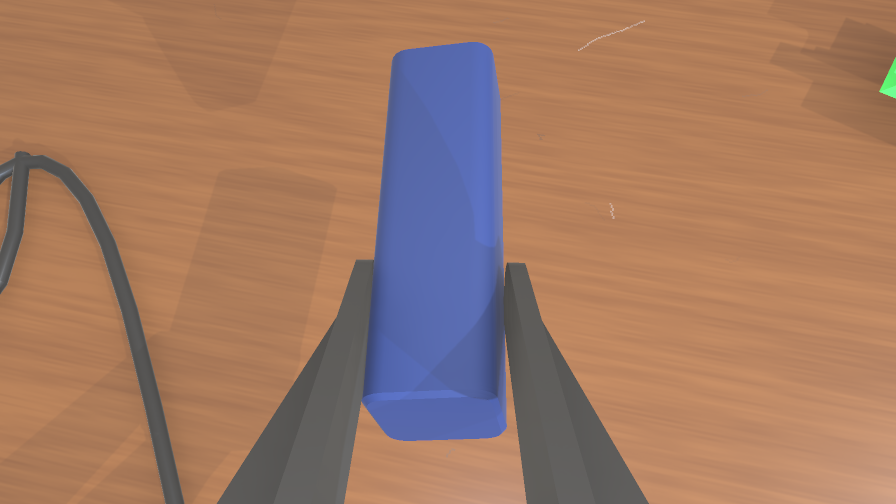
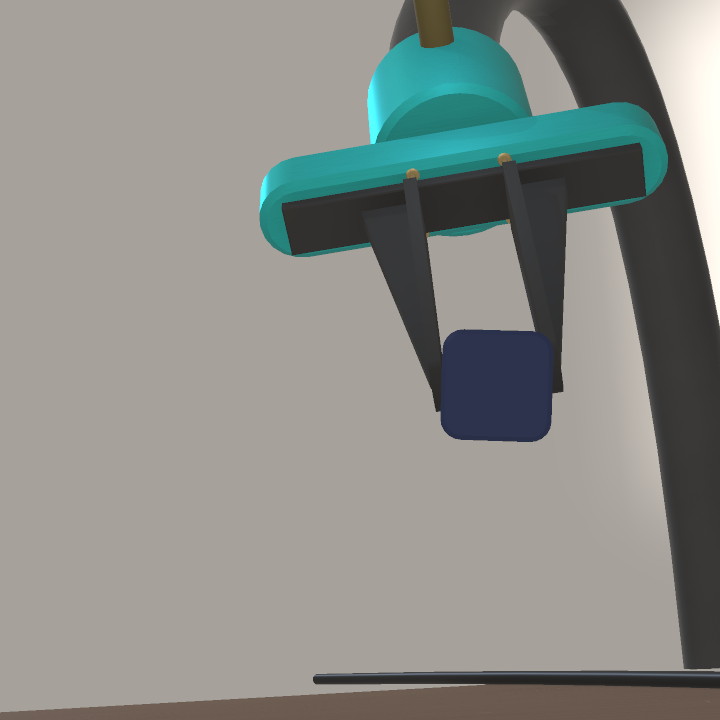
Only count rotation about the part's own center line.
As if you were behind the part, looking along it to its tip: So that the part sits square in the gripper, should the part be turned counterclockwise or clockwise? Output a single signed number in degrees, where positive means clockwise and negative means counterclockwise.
+11

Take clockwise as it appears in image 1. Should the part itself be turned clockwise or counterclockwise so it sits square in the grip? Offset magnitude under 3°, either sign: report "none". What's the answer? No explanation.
Clockwise
